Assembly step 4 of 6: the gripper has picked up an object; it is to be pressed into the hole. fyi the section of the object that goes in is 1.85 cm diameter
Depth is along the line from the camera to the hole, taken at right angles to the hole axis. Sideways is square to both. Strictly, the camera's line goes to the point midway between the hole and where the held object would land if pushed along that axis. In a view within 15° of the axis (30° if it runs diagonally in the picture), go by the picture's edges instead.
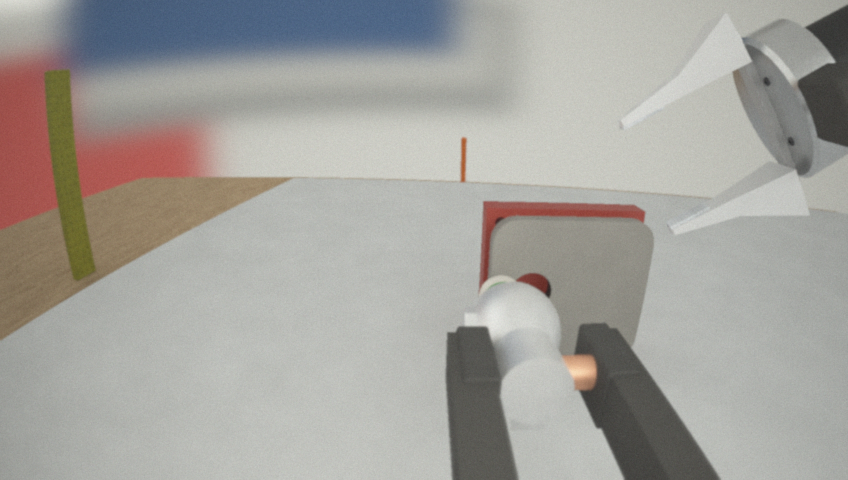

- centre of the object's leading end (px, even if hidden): [500, 295]
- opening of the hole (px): [531, 292]
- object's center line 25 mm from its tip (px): [508, 316]
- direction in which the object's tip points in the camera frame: [0.03, -0.20, 0.98]
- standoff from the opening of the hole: 3.5 mm
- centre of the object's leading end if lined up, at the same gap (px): [532, 295]
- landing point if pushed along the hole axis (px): [498, 292]
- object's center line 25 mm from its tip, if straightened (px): [509, 323]

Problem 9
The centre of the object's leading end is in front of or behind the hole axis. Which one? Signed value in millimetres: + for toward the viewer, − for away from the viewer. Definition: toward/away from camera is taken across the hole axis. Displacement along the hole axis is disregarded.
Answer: +6.5

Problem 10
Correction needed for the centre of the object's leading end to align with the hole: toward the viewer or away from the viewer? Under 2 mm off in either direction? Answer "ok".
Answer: away

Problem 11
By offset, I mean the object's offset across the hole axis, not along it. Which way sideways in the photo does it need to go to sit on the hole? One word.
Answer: right

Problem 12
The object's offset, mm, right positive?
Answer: -12.9 mm

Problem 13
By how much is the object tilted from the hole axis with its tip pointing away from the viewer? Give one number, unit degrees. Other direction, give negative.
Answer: +7.0

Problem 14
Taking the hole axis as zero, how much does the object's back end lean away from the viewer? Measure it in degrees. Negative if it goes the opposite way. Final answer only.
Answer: -7.0
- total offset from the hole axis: 14.4 mm
